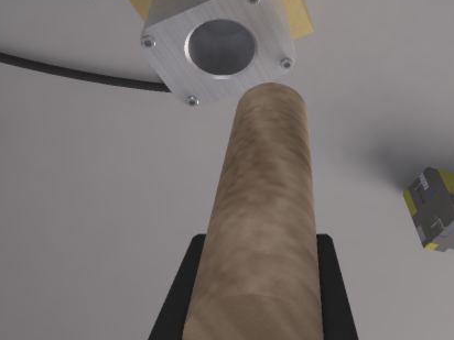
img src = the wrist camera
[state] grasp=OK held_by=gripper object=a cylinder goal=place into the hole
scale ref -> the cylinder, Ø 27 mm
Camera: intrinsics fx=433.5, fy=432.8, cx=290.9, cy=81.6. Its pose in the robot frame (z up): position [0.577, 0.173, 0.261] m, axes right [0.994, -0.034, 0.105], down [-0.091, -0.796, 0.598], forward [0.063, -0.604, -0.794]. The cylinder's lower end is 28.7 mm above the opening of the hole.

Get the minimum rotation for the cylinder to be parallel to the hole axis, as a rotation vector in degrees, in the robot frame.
[12, 6, 0]
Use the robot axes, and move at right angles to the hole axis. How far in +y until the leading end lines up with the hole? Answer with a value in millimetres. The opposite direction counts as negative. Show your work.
Move right ≈ -18.7 mm, along [1.00, -0.07, 0.00]
Move away from the camera ≈ -11.1 mm, along [-0.07, -1.00, 0.00]
y: -18.7 × -0.07 + -11.1 × -1.0 = 12.4 mm
So: 12.4
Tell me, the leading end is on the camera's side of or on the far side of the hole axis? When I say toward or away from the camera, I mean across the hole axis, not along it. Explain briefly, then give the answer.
Leading end at [271, 114], hole at [221, 50]
Gap along the axis ≈ 28.7 mm
Pushed straight in, it lands at [267, 71]
Its miss has a component of 22.0 px away from the camera
Scale that way ≈ 1.98 px/mm
Offset = 22.0 / 1.98 = 11.1 mm
So: Far side
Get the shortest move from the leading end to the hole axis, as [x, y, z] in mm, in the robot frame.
[-17.9, 12.4, 0.0]
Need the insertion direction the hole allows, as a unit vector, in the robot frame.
[0.00, 0.00, -1.00]
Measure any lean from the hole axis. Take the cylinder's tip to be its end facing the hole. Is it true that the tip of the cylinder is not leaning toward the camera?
Yes
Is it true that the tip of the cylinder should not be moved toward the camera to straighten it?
No
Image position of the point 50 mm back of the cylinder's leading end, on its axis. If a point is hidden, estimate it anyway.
[264, 205]
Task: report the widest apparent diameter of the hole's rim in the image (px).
67 px
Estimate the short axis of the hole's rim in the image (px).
56 px
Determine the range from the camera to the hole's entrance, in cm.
18.0 cm
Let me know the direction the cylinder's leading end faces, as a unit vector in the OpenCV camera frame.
[0.00, -0.42, 0.91]
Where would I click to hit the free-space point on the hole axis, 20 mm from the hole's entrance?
[220, 79]
